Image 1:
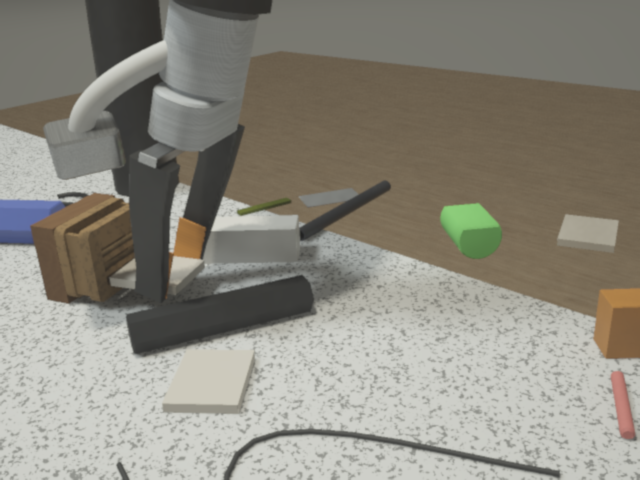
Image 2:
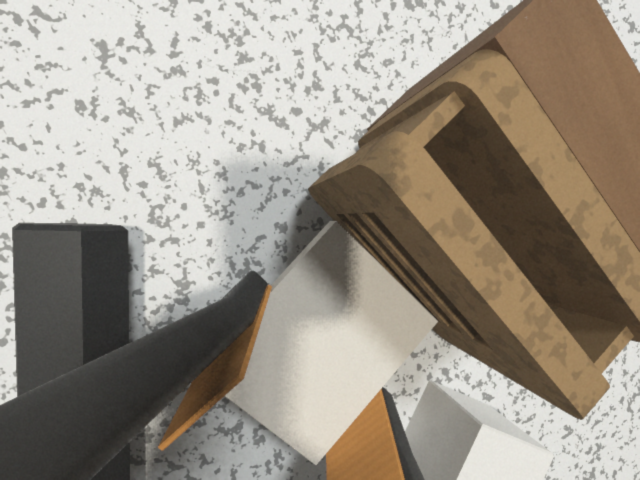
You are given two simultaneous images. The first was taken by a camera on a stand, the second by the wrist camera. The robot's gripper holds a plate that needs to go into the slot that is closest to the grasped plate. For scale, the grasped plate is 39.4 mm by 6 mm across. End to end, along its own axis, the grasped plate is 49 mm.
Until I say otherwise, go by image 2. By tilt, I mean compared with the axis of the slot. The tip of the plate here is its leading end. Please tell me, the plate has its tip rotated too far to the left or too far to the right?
Too far to the left.
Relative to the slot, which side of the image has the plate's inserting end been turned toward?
Left
